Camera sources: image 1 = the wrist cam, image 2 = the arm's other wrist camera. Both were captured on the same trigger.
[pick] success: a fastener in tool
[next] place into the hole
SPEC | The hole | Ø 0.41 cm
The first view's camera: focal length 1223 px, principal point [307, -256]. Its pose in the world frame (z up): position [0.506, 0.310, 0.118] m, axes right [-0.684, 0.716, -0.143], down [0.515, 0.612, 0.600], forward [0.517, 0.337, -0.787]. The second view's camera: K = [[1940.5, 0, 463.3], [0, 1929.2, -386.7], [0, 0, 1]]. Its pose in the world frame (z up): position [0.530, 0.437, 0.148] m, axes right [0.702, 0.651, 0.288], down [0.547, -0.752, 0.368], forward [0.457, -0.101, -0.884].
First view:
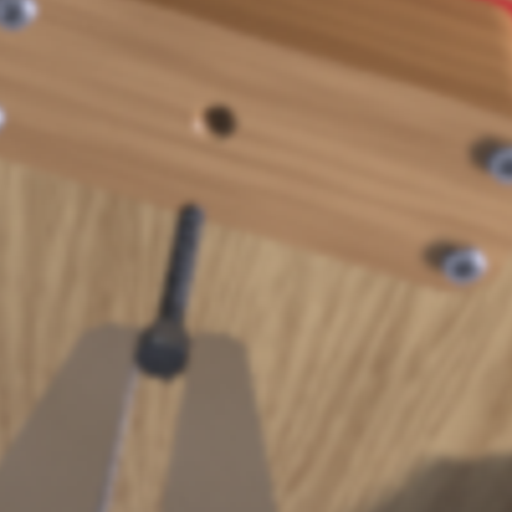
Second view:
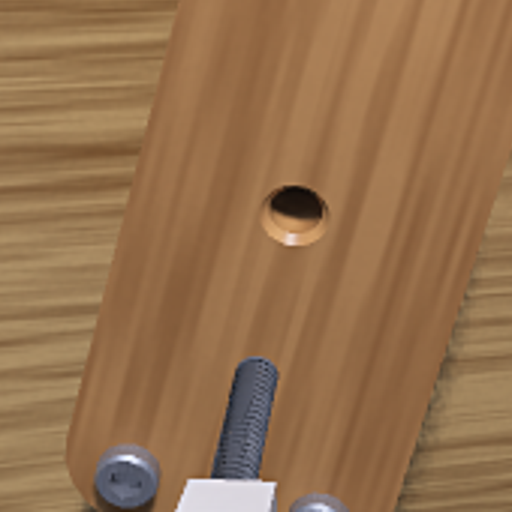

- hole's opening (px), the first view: [215, 121]
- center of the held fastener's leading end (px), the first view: [191, 213]
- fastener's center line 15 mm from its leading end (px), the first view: [170, 319]
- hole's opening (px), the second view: [294, 215]
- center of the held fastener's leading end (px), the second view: [257, 372]
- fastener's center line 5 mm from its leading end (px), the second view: [245, 424]
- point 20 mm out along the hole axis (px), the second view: [255, 393]
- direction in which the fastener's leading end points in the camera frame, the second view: [0.05, -0.31, 0.95]
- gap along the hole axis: 17 mm
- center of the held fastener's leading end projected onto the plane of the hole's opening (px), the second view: [290, 224]
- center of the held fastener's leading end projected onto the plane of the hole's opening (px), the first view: [209, 118]

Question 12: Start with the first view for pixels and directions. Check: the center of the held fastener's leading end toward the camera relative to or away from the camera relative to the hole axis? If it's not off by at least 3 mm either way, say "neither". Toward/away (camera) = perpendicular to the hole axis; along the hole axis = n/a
neither
